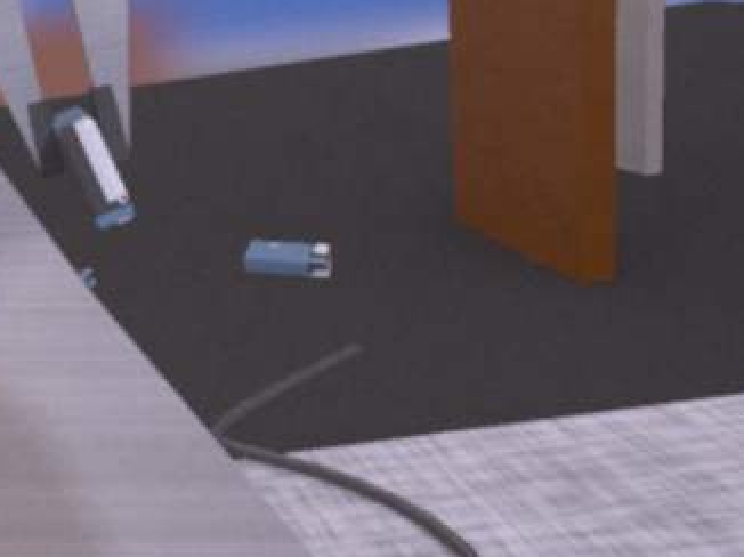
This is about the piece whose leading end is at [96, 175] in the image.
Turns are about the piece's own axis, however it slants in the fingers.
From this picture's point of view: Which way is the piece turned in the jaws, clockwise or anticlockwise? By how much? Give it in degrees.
anticlockwise, 10 deg
